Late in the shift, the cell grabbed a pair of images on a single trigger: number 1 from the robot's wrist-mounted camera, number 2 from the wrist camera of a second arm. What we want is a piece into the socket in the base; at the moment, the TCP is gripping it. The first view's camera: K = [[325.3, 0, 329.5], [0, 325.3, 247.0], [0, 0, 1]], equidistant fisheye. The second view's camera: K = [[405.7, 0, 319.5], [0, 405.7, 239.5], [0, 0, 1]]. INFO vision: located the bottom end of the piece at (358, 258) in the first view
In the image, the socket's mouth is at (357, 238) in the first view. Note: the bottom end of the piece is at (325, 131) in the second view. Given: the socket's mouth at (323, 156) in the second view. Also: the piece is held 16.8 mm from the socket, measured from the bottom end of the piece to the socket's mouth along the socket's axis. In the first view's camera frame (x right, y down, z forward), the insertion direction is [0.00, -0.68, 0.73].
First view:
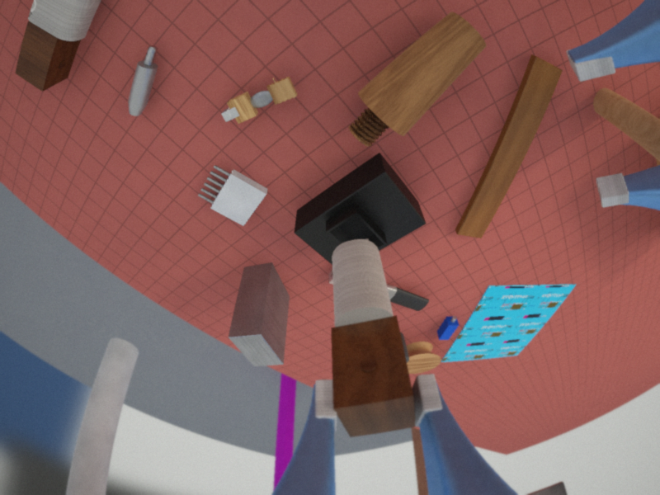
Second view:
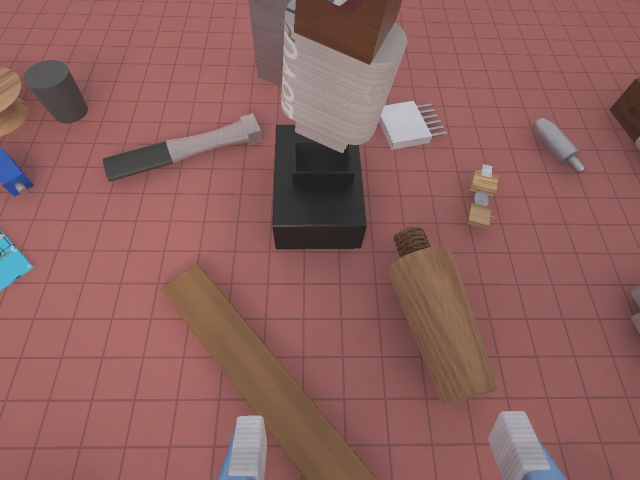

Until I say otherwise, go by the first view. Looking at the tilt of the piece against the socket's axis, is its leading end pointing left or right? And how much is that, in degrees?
left, 2°
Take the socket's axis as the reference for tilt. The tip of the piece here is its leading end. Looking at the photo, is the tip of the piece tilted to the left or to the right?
To the left.
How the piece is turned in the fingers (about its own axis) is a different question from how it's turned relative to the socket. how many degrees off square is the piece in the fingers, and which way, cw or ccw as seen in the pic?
14° ccw
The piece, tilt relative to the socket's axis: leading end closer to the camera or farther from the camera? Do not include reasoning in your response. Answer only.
farther
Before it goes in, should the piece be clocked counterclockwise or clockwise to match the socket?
counterclockwise
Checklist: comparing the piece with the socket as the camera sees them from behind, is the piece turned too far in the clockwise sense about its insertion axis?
Yes
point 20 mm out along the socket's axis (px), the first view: (359, 263)
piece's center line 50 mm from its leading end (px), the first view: (367, 331)
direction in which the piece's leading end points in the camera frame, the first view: [-0.02, -0.59, 0.81]
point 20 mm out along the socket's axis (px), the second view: (324, 127)
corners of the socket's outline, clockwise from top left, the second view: (295, 142), (349, 142), (351, 171), (295, 171)
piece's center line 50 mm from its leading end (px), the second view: (343, 40)
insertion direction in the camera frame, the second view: [-0.03, 0.49, 0.87]
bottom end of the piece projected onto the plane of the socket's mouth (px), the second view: (324, 155)
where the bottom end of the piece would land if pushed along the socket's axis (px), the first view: (356, 238)
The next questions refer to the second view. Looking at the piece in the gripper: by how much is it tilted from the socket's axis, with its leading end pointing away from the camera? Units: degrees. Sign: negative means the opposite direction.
+5
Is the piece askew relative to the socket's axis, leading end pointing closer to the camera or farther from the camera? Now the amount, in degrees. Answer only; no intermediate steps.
farther, 5°
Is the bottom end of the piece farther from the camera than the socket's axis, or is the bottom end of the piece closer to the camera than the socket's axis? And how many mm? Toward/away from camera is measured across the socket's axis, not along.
farther, 1 mm
